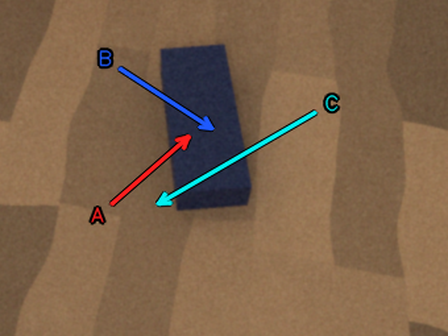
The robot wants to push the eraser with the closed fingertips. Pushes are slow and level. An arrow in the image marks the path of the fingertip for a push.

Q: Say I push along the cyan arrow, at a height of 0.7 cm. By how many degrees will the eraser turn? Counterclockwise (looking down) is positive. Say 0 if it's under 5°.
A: -45
